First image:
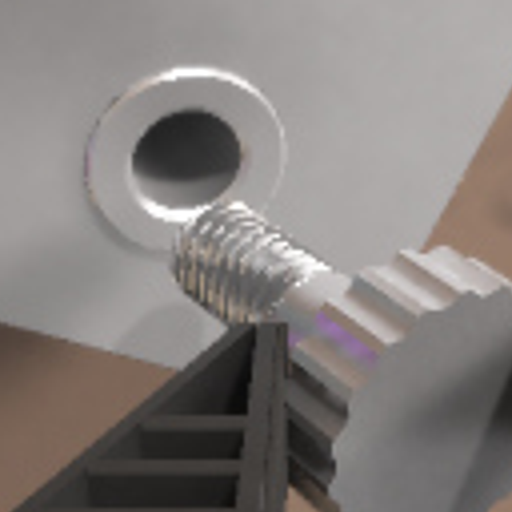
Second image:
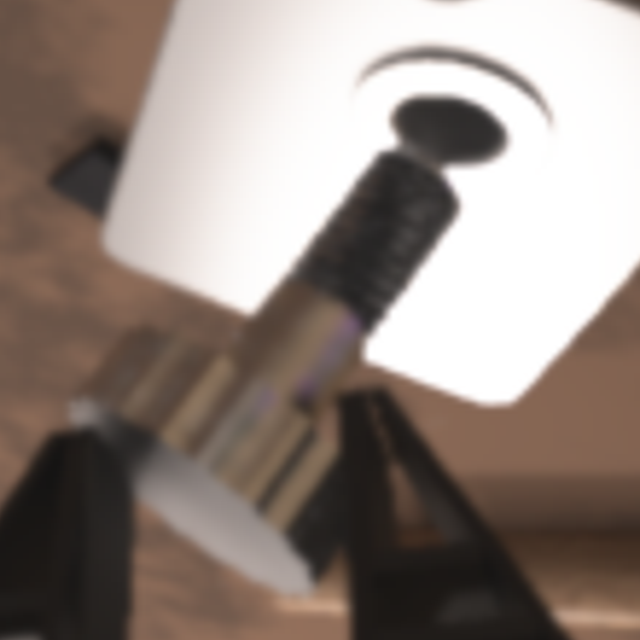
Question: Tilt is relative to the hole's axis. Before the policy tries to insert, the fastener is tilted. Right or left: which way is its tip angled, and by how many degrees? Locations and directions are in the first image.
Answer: Left, 20 degrees
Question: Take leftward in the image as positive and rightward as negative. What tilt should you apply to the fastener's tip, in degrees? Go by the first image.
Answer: -20°
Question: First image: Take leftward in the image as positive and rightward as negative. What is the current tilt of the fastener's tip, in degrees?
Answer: 20°
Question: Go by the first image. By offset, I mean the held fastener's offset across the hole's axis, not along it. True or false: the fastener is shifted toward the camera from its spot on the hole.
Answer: False
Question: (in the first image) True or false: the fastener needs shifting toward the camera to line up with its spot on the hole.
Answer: True
